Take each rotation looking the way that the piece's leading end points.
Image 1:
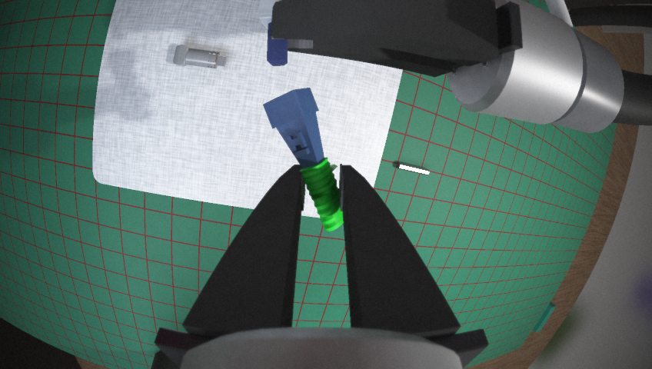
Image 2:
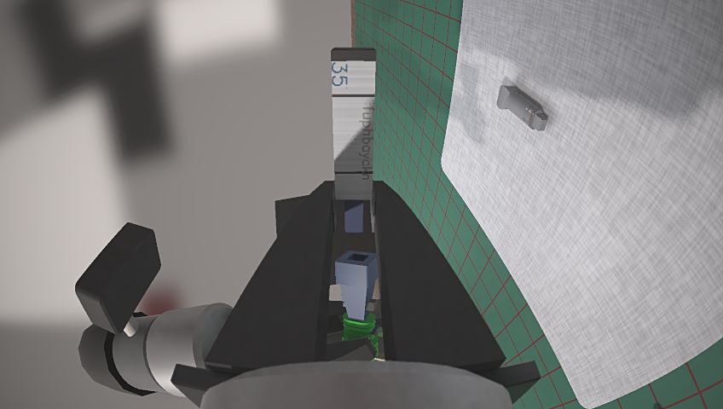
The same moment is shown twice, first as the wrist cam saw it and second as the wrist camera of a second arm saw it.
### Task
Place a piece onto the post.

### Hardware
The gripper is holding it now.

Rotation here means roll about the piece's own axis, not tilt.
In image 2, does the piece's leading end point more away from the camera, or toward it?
toward

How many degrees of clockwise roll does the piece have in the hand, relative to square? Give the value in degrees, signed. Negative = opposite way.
-23

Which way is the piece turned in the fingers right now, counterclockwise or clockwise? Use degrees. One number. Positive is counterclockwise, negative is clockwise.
23
